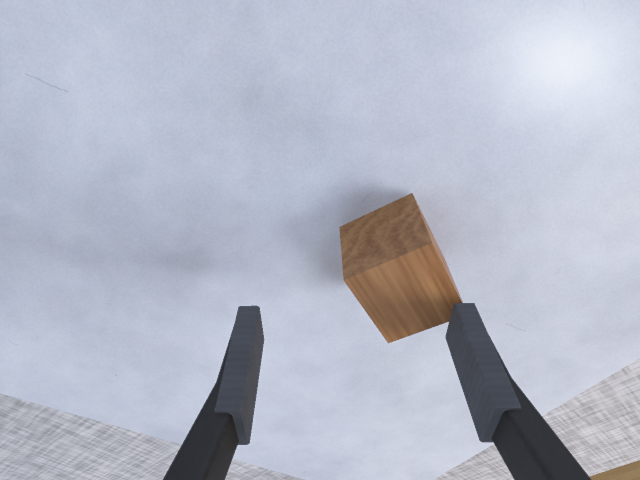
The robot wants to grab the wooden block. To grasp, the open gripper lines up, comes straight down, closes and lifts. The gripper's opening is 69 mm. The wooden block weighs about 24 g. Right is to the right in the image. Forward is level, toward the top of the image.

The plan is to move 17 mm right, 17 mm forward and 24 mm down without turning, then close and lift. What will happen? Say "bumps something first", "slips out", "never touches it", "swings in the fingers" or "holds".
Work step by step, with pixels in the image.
Open fingertips: (307, 247) and (482, 245)
Their height above the table: 10 mm
Way in: clear.
The fingers overlap it by 23 mm from their tips.
Width at the pads: 42 mm
Once gripped, the pads press on it about 5° from head-on.
Weight: about 24 g
Center of mass: (400, 268), 7 mm horizontally from the middle of where it's gripped
The pads can hold that.
Answer: holds
